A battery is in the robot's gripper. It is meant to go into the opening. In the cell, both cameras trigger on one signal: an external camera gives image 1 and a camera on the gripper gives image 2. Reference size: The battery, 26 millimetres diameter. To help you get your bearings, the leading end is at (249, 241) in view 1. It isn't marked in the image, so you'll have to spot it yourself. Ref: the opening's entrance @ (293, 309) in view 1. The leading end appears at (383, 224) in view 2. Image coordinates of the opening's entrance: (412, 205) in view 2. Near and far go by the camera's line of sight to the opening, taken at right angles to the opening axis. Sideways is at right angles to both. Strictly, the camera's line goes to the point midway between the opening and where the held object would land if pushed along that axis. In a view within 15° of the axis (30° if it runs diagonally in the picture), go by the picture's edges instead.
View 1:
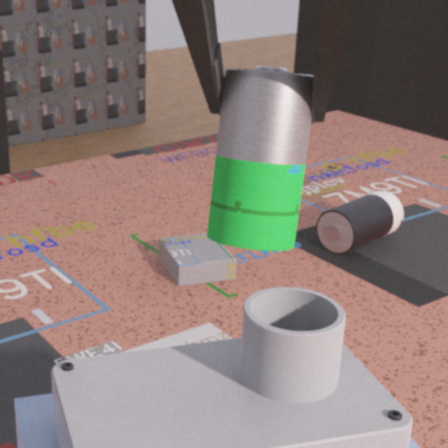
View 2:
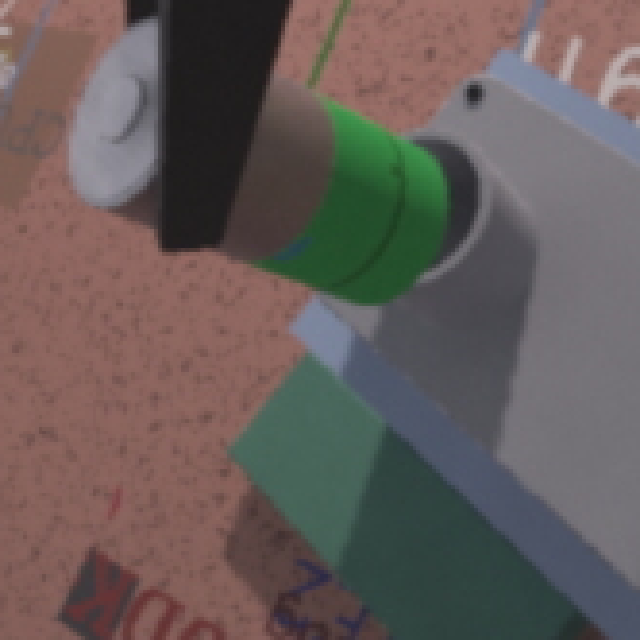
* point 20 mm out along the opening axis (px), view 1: (299, 250)
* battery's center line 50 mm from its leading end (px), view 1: (270, 71)
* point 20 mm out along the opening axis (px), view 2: (358, 157)
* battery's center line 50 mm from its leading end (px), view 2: (125, 109)
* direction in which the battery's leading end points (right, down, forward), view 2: [0.80, 0.28, 0.52]
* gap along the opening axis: 21.5 mm
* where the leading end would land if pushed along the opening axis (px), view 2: (440, 272)
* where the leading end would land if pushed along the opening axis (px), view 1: (245, 304)
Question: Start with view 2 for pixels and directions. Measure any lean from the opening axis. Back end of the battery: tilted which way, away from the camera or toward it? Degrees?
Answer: Away from the camera, 7.6°
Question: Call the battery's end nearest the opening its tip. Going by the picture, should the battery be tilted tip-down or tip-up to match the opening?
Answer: tip-down
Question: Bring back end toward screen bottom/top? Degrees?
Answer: Toward screen top, 10.7°
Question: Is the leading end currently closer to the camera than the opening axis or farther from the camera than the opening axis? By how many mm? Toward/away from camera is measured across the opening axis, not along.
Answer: closer, 13.5 mm
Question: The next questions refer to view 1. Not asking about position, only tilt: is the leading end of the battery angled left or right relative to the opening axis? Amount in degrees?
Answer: left, 2.9 deg
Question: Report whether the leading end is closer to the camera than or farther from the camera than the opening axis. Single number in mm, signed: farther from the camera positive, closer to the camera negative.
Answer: 0.0
